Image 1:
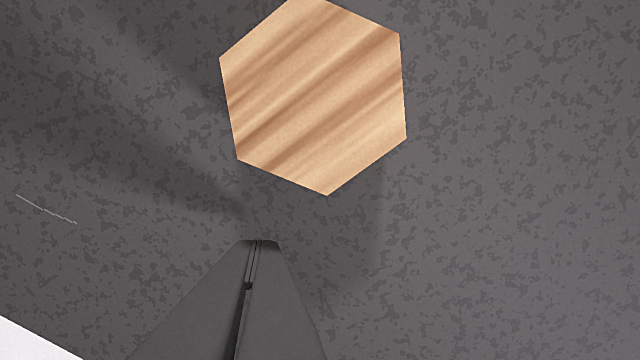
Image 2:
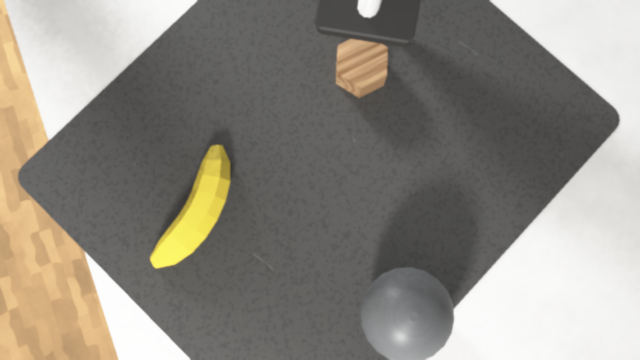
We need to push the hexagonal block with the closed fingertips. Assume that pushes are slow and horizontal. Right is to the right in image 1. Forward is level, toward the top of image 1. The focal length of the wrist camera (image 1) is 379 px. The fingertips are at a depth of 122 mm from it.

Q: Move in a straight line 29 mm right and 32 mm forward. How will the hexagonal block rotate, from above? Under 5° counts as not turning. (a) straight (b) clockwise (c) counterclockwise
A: c
